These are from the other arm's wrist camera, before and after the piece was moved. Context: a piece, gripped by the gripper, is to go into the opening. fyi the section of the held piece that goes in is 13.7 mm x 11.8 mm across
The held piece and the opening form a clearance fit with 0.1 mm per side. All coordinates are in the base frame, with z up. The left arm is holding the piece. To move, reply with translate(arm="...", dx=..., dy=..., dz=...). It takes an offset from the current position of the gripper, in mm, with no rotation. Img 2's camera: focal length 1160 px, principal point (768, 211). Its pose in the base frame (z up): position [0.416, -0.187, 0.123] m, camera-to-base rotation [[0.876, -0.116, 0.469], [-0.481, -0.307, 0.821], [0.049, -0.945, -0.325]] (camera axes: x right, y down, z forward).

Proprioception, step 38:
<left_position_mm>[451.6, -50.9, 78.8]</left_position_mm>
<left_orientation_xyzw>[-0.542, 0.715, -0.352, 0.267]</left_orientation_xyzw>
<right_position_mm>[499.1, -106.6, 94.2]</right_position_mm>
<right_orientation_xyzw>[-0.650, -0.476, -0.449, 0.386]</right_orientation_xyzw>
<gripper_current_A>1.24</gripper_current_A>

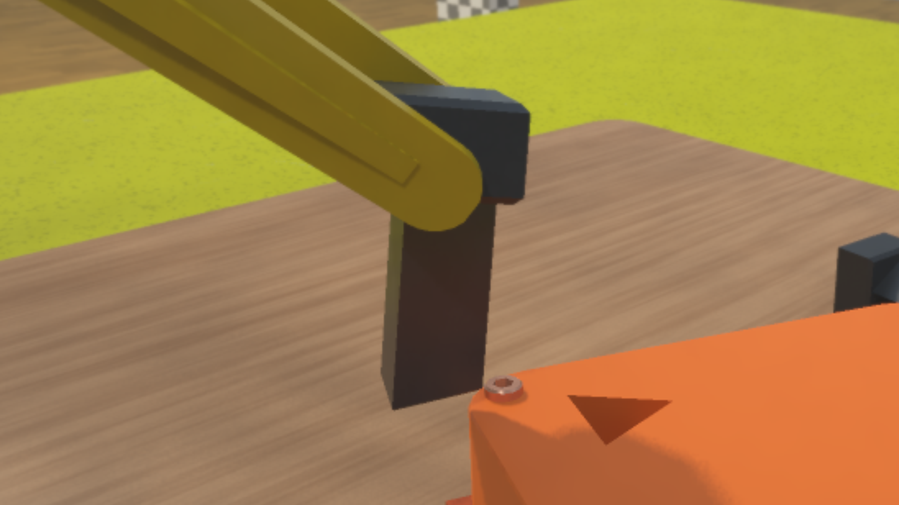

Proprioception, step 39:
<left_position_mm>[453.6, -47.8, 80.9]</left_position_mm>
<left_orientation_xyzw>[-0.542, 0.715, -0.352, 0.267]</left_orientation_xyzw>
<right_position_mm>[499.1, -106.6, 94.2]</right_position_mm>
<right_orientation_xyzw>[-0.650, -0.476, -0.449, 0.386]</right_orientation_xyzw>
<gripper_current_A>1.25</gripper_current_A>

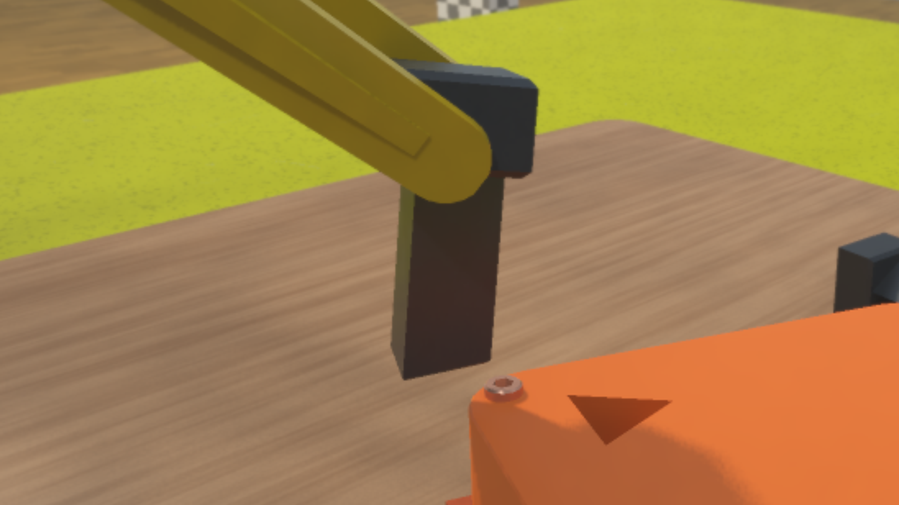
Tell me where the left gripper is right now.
[453.6, -47.8, 80.9]
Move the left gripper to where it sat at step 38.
translate(arm="left", dx=-2.0, dy=-3.1, dz=-2.1)
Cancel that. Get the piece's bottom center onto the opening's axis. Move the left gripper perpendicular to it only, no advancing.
translate(arm="left", dx=20.5, dy=-12.7, dz=0.0)
